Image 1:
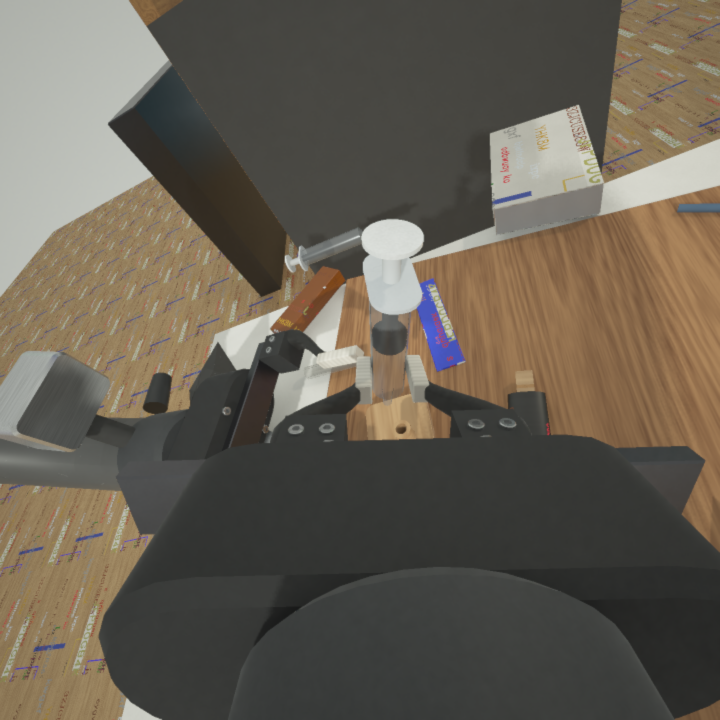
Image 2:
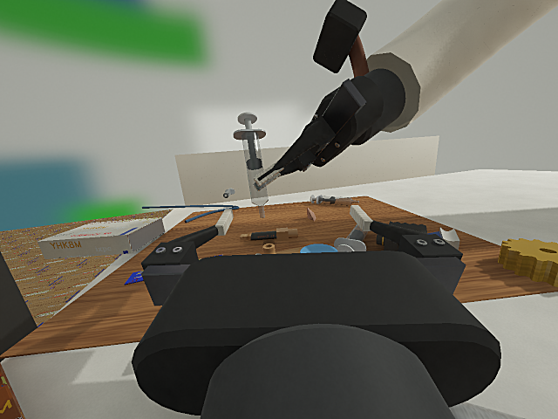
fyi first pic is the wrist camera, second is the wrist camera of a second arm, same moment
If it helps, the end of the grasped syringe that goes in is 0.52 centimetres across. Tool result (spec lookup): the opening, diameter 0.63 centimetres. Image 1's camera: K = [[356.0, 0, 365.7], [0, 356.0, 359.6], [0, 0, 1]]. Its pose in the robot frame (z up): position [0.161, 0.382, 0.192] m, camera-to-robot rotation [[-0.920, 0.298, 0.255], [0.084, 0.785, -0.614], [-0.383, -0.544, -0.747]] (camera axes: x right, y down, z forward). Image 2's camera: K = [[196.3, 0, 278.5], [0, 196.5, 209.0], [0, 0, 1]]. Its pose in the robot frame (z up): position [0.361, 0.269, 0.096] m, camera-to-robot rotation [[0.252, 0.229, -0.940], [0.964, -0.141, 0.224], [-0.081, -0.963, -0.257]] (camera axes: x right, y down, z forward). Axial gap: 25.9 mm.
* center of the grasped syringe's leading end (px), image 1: [387, 402]
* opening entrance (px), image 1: [401, 428]
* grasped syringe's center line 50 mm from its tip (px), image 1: [389, 333]
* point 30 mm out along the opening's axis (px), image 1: [381, 403]
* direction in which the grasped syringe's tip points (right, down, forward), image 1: [0.03, 0.61, 0.79]
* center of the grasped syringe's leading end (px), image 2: [262, 218]
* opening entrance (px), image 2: [268, 246]
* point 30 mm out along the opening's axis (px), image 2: [265, 213]
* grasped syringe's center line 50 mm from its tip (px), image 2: [254, 162]
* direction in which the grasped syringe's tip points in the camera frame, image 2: [0.16, 0.98, -0.10]
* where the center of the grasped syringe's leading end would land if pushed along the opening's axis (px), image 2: [265, 245]
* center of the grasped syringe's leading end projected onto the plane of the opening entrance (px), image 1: [403, 423]
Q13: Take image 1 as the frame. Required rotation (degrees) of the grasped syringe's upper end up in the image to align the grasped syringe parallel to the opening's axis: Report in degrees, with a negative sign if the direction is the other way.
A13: -2
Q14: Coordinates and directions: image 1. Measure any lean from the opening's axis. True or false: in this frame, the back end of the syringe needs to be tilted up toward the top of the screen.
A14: False
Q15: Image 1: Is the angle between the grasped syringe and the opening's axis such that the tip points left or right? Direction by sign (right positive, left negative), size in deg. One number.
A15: -21
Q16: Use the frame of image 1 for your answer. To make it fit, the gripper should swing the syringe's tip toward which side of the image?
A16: Right
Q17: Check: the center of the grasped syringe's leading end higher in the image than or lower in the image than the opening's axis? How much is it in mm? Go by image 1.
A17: higher, 2.6 mm
